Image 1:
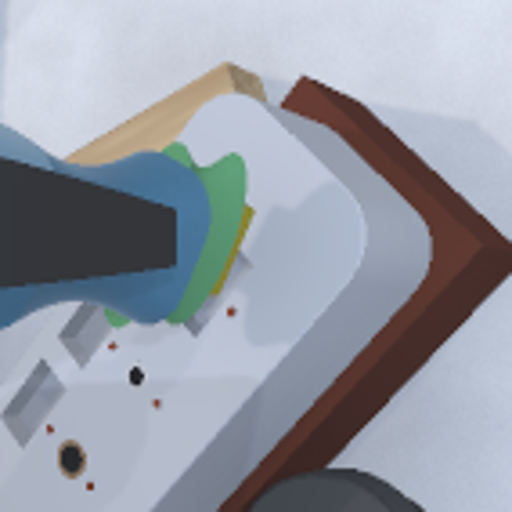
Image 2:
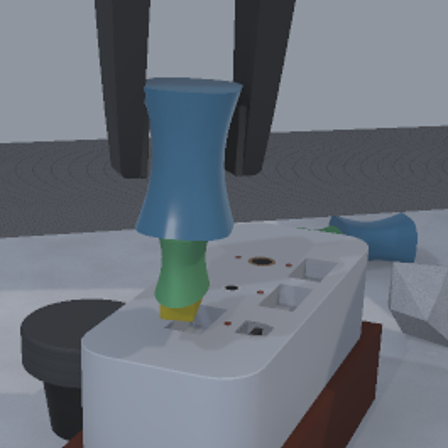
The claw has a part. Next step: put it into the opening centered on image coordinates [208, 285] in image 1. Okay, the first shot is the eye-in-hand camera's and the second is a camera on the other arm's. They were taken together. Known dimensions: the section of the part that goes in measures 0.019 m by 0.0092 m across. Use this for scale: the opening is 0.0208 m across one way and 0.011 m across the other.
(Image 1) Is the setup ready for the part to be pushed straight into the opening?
Not yet. Tilt the part's back end 3° toward the top of the picture and 2° to the near side, pivoting on its tip. Roll it 15° clockwise, as seen from its back end. Move the part 8.8 mm toward the bottom of the picture and 6.5 mm to the far side. Then slide it straight in.

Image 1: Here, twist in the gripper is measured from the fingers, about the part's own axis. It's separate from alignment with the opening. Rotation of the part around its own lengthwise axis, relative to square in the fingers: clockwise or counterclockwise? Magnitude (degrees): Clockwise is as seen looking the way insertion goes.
Clockwise, 28°

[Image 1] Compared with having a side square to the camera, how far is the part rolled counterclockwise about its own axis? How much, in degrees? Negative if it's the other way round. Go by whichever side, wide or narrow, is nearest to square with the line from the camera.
-23

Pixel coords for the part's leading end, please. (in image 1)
(221, 243)

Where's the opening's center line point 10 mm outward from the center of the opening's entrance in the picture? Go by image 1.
(180, 282)

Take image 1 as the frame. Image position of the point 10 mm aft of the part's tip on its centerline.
(191, 241)

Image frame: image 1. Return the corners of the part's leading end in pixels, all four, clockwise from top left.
(223, 192), (255, 211), (220, 293), (190, 273)

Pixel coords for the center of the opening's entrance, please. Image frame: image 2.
(196, 318)

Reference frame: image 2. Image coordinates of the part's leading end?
(181, 310)

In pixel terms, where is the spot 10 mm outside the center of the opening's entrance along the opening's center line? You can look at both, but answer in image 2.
(197, 285)

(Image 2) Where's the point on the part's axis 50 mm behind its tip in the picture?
(190, 127)

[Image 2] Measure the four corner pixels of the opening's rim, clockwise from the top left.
(164, 327), (193, 303), (227, 309), (200, 334)

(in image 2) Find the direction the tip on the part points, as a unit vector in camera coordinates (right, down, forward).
[-0.05, 0.94, 0.35]

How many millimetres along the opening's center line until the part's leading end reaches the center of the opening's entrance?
6.6 mm

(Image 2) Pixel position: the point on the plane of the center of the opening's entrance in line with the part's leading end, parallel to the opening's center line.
(181, 332)

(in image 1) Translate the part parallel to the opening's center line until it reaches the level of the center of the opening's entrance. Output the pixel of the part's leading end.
(239, 245)

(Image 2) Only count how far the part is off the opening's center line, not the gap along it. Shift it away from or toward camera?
Away

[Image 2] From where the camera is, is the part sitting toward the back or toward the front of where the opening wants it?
front
